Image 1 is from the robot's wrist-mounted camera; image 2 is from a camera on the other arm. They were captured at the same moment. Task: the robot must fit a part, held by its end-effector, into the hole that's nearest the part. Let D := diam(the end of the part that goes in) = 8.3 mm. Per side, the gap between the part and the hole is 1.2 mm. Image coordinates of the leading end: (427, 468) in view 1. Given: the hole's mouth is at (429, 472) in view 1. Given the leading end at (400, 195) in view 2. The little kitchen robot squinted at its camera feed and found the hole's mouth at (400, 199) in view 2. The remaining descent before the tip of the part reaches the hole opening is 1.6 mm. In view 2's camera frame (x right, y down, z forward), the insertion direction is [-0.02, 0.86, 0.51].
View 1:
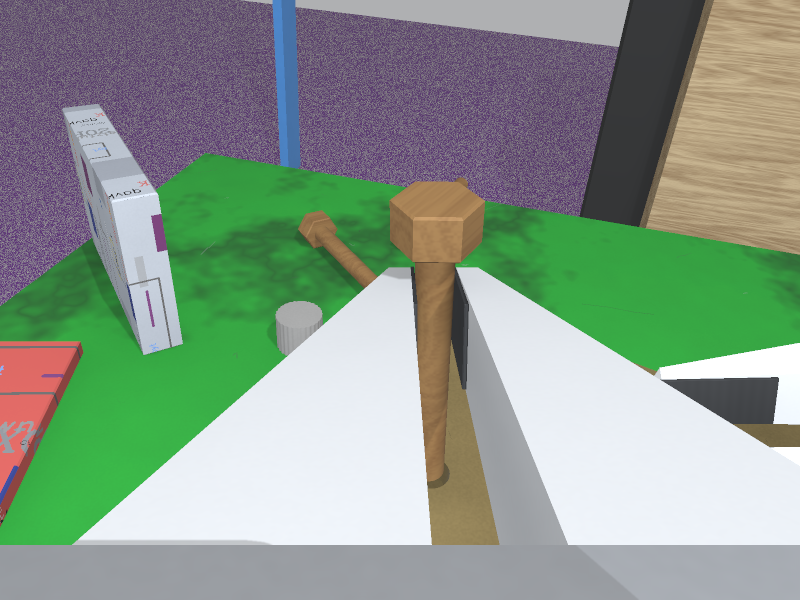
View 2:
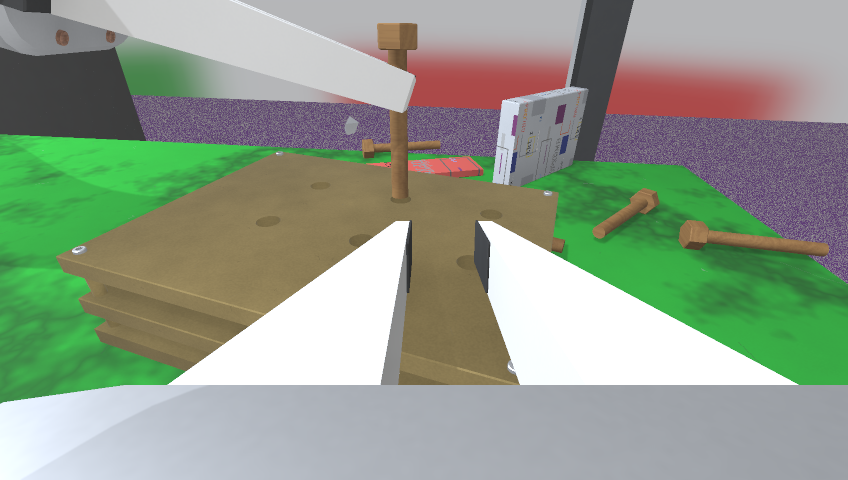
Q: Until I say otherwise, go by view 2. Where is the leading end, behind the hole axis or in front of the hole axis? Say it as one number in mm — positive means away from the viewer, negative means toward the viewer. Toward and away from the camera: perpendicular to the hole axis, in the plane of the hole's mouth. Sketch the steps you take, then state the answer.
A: View 2: leading end at (400, 195), hole at (400, 199)
View 1: leading end at (427, 468), hole at (429, 472)
Let g be the gap along the axis, d the offset away from view 2's camera, and s the offset to the right in view 2
s ≈ -0.3 mm
In view 2 it looks 1.7 mm out along the axis: 0.91 g + 0.42 d = 1.7
In view 1 it looks -0.5 mm across the axis (right is positive): -1.0 d + 0.02 s = -0.5
Solving: g = 1.6 mm, d = 0.5 mm
=> 0.5
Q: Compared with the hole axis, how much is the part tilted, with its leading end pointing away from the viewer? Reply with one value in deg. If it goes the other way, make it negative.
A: -3
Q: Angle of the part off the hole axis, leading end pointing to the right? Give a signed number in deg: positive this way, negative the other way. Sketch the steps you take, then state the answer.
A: Leading end at (400, 195)
50 mm back along its center line: (398, 92)
If it were straight, that would be at (399, 93)
The difference has a component of 1.2 px to the left
At about 2.23 px/mm, that's 1.2 / 2.23 = 0.5 mm
Its upper end leans asin(0.5 / 50) = 1° that way, so its leading end points to the right
=> 1
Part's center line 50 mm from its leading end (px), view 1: (433, 313)
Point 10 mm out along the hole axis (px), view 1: (432, 445)
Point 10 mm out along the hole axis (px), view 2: (400, 180)
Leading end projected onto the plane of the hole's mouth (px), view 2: (400, 198)
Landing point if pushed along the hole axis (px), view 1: (427, 472)
